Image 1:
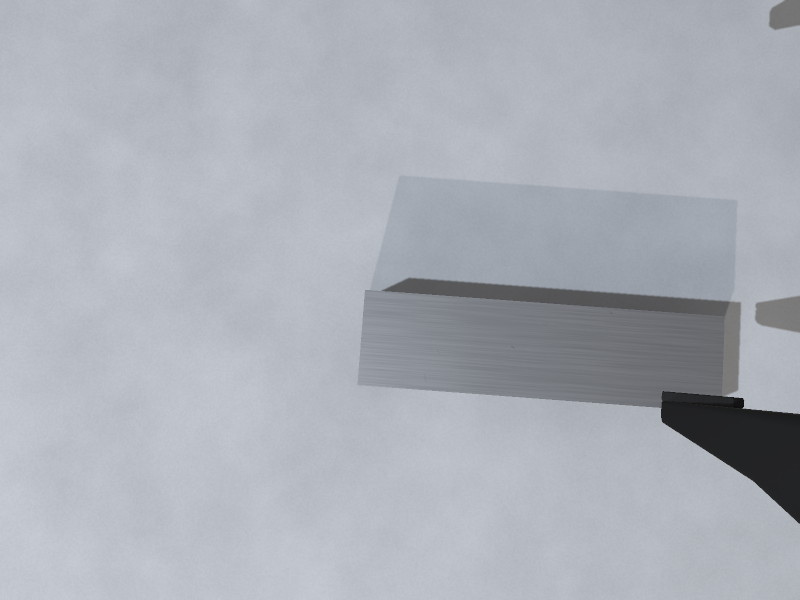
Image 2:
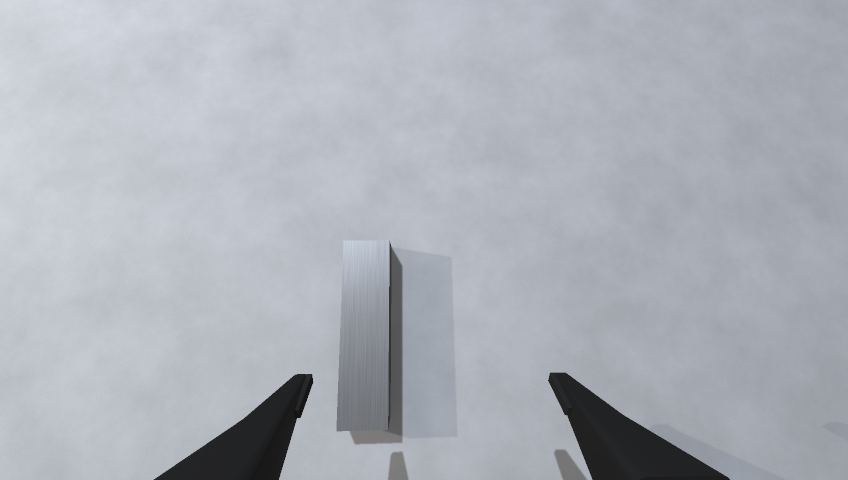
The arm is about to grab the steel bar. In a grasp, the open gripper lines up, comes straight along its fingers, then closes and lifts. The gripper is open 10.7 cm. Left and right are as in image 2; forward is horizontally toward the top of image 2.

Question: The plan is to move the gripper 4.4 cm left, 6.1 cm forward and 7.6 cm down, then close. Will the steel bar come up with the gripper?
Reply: No
